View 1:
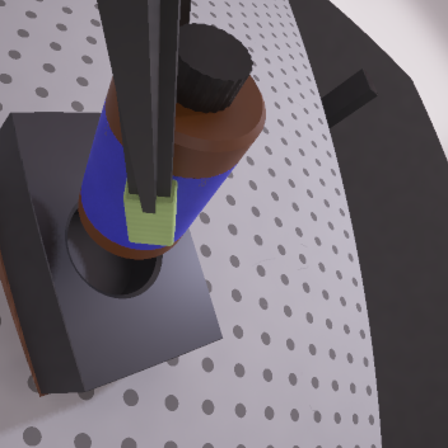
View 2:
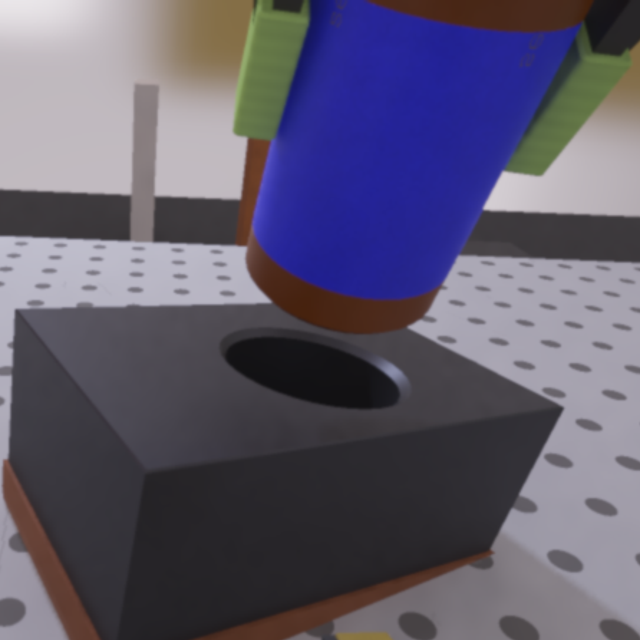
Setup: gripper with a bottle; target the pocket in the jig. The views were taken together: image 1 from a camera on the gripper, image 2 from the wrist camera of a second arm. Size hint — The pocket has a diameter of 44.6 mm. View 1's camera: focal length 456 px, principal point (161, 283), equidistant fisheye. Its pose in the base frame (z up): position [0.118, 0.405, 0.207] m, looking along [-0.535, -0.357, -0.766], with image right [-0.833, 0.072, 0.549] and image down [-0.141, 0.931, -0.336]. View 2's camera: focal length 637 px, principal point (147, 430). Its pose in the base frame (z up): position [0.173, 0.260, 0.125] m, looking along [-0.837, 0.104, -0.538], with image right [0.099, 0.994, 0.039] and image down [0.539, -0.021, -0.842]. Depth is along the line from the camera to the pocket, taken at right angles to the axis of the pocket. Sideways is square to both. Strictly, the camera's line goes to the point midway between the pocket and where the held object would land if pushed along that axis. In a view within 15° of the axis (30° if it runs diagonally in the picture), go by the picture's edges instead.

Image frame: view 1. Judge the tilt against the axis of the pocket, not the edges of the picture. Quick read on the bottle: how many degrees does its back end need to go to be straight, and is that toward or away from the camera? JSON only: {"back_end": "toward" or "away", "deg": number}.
{"back_end": "away", "deg": 12.1}

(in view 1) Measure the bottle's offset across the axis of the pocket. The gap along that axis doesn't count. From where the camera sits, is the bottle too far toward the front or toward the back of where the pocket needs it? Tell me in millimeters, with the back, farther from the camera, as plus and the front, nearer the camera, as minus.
-3 mm

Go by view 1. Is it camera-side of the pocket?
Yes.

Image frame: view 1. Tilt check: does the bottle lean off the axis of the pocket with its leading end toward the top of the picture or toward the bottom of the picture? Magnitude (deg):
down, 15.6°

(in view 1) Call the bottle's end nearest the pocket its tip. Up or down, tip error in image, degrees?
Down 15.6°

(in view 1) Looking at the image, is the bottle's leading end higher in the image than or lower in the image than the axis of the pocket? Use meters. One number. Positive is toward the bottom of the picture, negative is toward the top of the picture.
-0.008

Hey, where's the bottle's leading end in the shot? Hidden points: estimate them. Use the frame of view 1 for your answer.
(132, 210)

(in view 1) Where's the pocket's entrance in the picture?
(116, 243)

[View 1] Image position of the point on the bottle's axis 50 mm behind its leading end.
(172, 129)

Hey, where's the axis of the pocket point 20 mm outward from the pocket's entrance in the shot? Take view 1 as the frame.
(142, 228)

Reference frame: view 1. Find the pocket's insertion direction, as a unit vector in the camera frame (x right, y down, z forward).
[-0.59, 0.23, 0.78]

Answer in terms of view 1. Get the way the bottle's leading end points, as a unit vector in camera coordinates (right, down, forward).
[-0.29, 0.34, 0.90]

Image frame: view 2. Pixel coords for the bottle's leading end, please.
(335, 278)

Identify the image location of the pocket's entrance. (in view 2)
(313, 363)

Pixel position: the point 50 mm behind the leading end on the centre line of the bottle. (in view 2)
(429, 27)

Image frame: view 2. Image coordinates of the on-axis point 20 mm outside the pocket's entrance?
(336, 287)

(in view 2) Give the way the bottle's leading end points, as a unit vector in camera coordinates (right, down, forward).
[-0.09, 0.65, 0.75]

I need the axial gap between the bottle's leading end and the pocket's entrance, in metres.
0.024 m

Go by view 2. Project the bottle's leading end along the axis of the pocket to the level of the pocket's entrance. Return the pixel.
(307, 374)

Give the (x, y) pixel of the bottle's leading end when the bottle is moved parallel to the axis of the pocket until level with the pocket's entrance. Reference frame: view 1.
(101, 230)

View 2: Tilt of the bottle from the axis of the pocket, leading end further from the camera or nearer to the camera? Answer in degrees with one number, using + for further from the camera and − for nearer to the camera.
19.4

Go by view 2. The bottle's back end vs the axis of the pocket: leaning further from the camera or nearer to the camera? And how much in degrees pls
nearer, 19.4°
